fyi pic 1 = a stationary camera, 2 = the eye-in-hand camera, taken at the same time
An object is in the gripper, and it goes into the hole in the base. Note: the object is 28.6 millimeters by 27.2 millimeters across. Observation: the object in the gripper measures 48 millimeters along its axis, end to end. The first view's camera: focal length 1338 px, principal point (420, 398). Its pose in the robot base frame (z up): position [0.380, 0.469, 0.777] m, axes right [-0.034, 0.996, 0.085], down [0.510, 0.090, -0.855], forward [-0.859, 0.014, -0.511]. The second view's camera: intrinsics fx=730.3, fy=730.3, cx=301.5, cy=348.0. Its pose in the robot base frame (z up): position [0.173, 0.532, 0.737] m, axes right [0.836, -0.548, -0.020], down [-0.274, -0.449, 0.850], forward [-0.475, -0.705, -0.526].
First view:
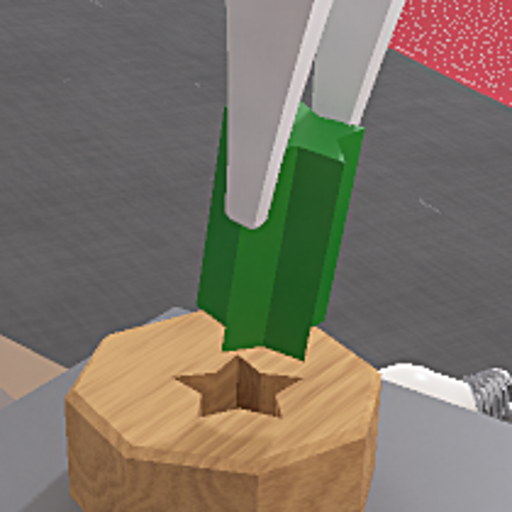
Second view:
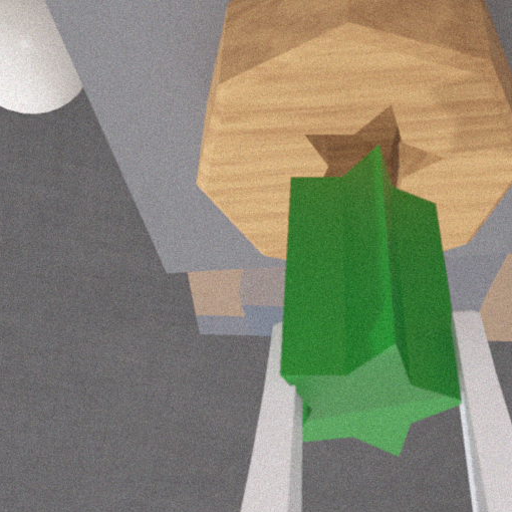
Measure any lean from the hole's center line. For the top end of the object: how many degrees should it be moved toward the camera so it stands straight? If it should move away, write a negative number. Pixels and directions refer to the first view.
-6°
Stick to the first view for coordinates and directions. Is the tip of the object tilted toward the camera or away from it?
away
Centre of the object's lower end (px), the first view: (261, 325)
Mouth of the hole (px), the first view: (238, 388)
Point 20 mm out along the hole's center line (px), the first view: (240, 309)
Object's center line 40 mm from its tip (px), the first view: (290, 162)
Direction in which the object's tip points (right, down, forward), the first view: [-0.21, 0.79, 0.57]
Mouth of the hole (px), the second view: (369, 163)
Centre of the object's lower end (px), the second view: (358, 209)
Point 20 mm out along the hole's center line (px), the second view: (372, 236)
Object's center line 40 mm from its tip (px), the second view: (364, 367)
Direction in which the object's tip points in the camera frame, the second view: [0.02, -0.76, 0.65]
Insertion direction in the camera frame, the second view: [0.02, -0.85, 0.53]
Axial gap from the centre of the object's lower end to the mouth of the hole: 16.3 mm
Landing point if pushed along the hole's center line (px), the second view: (356, 149)
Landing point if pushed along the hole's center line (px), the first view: (259, 389)
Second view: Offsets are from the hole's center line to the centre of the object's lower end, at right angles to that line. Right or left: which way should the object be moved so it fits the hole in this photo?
right
